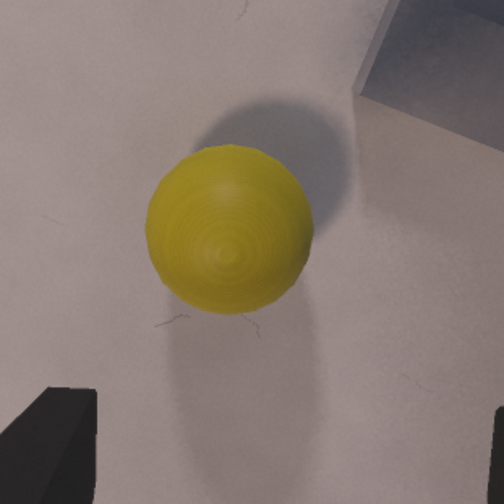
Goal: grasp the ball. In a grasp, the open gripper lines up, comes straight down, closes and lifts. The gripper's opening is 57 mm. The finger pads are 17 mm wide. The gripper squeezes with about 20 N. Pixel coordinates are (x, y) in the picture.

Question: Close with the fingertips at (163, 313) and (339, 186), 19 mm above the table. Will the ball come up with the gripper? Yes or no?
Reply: Yes
